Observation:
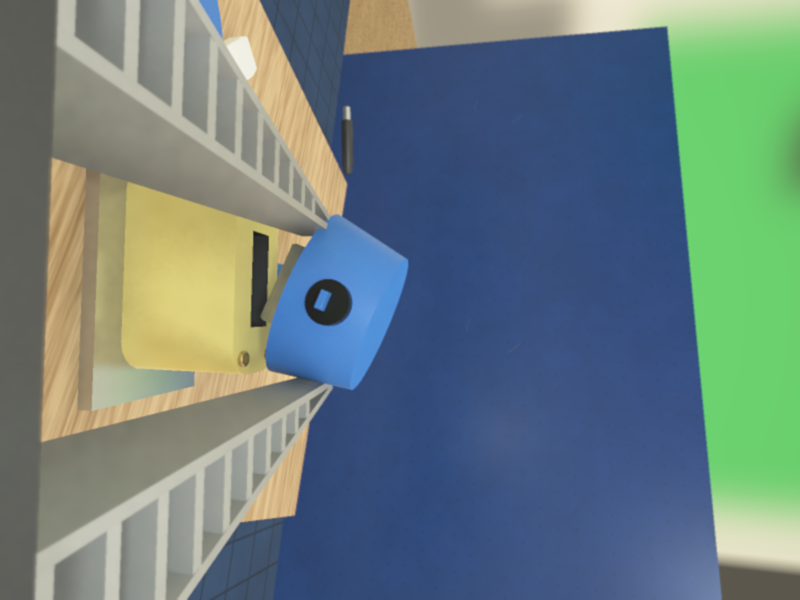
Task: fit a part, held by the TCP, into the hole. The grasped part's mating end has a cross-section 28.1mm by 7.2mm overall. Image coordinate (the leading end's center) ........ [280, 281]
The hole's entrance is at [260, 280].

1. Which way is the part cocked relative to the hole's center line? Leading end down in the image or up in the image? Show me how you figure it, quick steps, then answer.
Leading end at [280, 281]
30 mm back along its center line: [357, 314]
If it were straight, that would be at [364, 282]
The difference has a component of 32.0 px down in the image
At about 3.0 px/mm, that's 32.0 / 3.0 = 10.7 mm
Its tail end leans asin(10.7 / 30) = 21° that way, so its leading end points up in the image
Final answer: up

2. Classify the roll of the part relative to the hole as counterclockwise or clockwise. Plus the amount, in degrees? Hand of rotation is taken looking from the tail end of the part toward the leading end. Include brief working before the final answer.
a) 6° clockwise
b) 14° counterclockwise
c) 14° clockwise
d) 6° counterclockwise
Across its leading end, its midline runs from [264, 317] to [295, 246]
Matched to the hole, that would run from [266, 317] to [294, 245]
So it's rolled about 6° clockwise
Final answer: a

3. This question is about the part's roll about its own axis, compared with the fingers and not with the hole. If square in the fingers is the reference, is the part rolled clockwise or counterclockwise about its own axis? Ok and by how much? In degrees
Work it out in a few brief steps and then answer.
Across its leading end, its midline runs from [264, 317] to [295, 246]
Square in the fingers, that would run from [266, 317] to [294, 245]
So it's rolled about 6° clockwise
Final answer: clockwise, 6°

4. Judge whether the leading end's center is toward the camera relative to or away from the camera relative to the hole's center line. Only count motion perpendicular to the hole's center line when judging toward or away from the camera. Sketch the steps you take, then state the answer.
Leading end at [280, 281], hole at [260, 280]
Gap along the axis ≈ 6.0 mm
Pushed straight in, it lands at [264, 281]
Its miss has a component of 4.3 px away from the camera
Scale that way ≈ 1.43 px/mm
Offset = 4.3 / 1.43 = 3.0 mm
Final answer: away

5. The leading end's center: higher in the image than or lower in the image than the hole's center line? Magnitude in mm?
lower, 0.5 mm

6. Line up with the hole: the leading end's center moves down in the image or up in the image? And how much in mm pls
up, 0.5 mm

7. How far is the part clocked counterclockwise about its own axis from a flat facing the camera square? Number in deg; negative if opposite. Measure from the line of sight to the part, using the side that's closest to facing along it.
0

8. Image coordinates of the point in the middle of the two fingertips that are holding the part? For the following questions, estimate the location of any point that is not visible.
[317, 307]

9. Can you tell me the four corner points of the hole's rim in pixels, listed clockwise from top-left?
[253, 230], [269, 235], [266, 326], [250, 327]

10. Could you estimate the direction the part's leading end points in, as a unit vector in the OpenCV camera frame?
[-0.91, -0.37, 0.18]

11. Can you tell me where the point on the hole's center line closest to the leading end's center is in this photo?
[276, 280]

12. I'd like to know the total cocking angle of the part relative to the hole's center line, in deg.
21°
